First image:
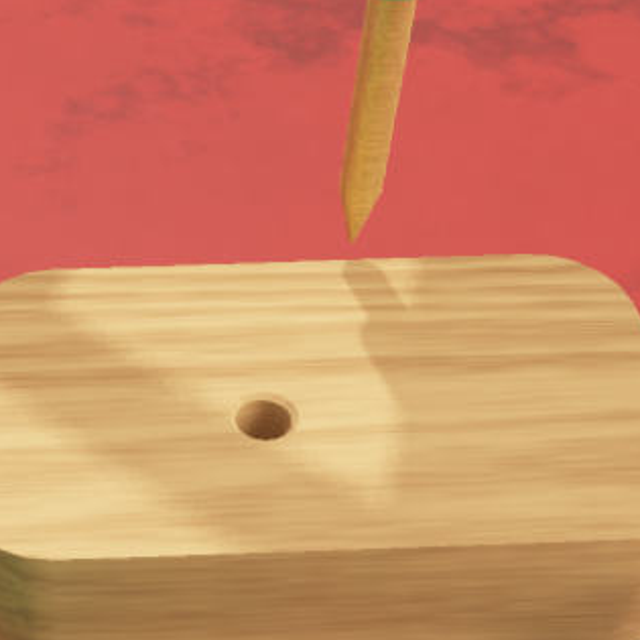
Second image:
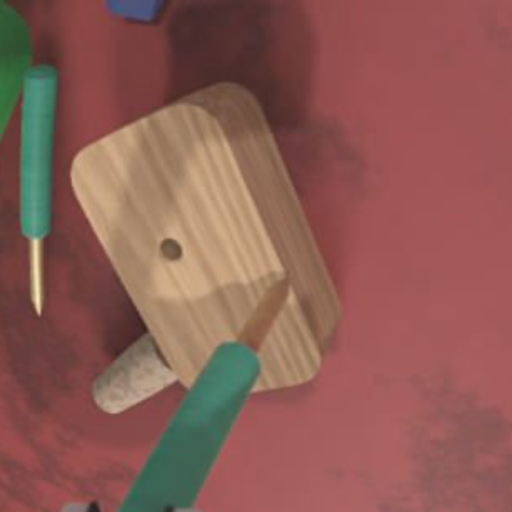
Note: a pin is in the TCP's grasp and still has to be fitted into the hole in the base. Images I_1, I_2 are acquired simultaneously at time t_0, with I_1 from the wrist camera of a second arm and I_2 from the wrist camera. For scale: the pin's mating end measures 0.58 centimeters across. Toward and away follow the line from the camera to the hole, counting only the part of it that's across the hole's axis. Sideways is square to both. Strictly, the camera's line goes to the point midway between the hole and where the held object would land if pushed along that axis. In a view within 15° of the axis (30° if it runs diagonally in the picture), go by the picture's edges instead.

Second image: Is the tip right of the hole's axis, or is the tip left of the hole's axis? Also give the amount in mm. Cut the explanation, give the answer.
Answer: right, 30.3 mm
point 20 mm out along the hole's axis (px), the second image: (136, 285)
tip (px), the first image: (351, 240)
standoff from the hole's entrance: 2.3 mm
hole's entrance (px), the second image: (169, 250)
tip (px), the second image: (288, 277)
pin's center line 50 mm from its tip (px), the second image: (218, 394)
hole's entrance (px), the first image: (263, 415)
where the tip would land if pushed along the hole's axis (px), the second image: (290, 273)
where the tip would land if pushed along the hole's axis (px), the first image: (349, 253)
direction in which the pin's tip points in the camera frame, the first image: [0.02, 0.70, 0.71]
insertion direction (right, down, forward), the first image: [0.02, 0.70, 0.71]
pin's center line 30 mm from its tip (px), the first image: (384, 41)
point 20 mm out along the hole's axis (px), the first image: (279, 288)
